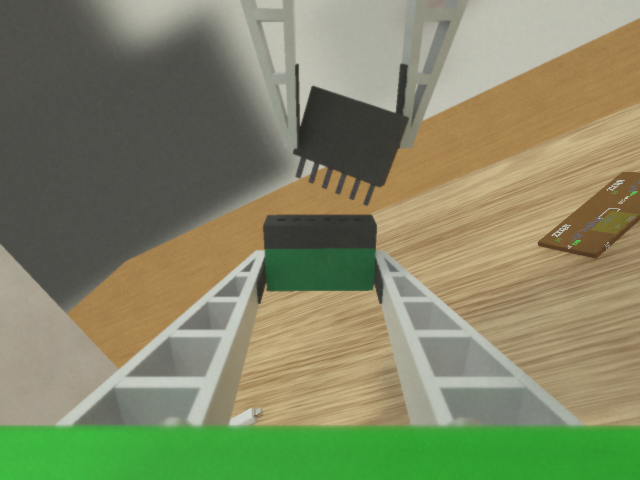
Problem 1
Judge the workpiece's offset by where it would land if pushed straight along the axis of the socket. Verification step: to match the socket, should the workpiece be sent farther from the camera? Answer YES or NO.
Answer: NO

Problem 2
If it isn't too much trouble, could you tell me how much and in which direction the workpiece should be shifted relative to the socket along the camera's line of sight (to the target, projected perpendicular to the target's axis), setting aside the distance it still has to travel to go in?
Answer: 4.5 mm toward the camera

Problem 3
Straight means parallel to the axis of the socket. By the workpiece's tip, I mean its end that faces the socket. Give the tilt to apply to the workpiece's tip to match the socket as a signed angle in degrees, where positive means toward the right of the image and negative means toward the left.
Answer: +17°

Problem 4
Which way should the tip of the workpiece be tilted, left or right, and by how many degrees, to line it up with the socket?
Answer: Right, 17 degrees

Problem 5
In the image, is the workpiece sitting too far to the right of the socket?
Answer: Yes
